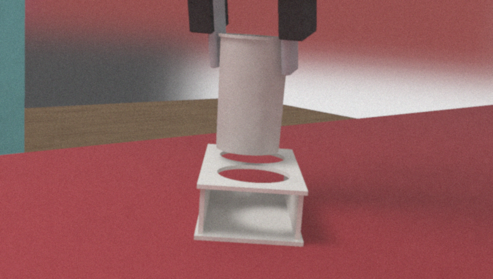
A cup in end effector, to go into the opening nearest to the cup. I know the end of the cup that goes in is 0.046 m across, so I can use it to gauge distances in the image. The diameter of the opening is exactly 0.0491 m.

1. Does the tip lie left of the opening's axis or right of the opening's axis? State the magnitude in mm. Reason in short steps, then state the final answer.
Tip at (247, 148), opening at (252, 155)
Gap along the axis ≈ 7.5 mm
Pushed straight in, it lands at (246, 158)
Its miss has a component of 5.5 px left
Scale that way ≈ 1.34 px/mm
Offset = 5.5 / 1.34 = 4.1 mm
Final answer: 4.1 mm left
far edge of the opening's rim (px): (252, 149)
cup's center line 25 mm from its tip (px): (249, 114)
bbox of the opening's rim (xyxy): [220, 149, 284, 163]
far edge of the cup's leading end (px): (247, 142)
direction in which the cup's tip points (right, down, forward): [-0.07, 0.98, 0.19]
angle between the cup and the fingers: 14°
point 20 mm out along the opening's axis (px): (254, 129)
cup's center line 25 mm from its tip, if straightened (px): (249, 114)
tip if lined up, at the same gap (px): (253, 146)
